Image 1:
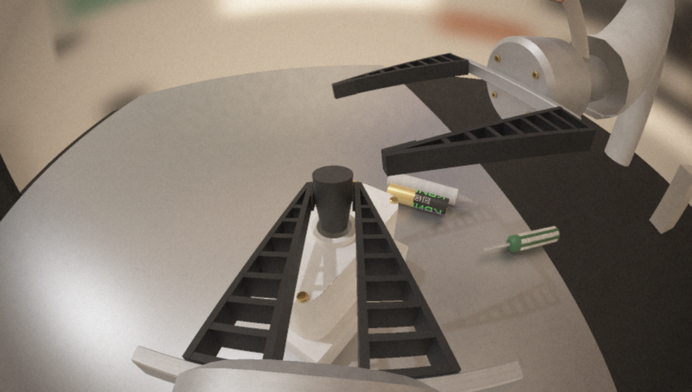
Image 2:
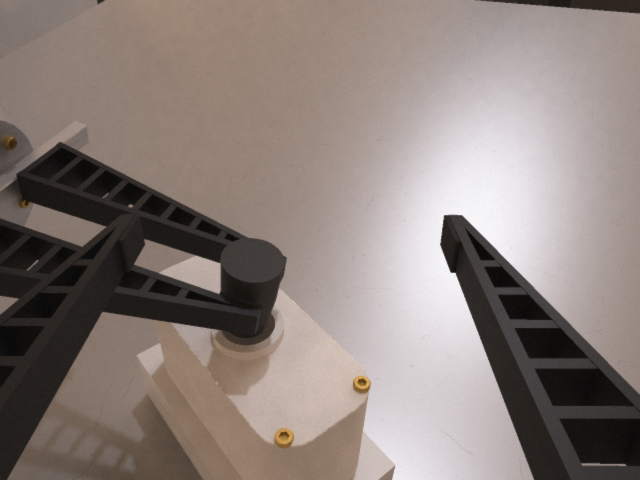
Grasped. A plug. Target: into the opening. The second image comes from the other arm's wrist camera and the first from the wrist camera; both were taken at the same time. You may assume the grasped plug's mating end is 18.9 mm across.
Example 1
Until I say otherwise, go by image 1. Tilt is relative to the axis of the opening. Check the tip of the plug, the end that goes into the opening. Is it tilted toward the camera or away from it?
Toward the camera

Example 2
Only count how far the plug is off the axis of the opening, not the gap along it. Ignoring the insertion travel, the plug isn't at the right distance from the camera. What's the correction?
Move it farther from the camera.

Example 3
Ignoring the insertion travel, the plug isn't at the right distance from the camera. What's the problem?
It's too close to the camera.

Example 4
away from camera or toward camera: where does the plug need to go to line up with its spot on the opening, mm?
away from camera, 1 mm
